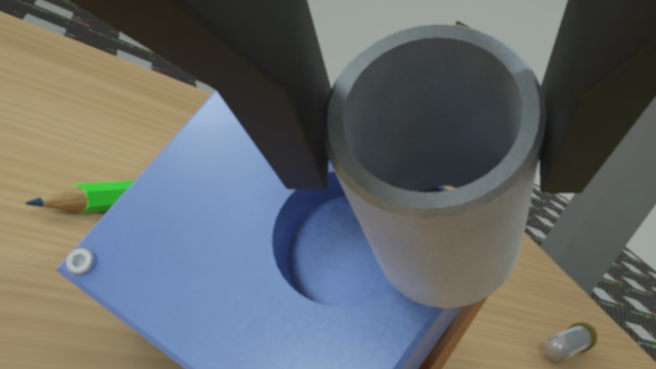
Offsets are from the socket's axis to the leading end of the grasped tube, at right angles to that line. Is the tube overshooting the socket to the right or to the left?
right

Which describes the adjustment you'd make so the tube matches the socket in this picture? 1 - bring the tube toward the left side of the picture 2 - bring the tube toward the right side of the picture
1

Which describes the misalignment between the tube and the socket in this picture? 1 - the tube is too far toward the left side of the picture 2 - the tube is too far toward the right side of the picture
2

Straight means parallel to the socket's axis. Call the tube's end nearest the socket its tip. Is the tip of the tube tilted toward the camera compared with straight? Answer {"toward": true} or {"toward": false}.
{"toward": true}

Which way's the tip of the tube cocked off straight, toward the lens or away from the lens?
Toward

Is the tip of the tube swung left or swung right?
It's swung right.

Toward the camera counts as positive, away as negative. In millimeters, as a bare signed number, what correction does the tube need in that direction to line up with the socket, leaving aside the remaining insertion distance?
-5.2

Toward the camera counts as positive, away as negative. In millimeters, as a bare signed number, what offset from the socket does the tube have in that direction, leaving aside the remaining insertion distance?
5.2
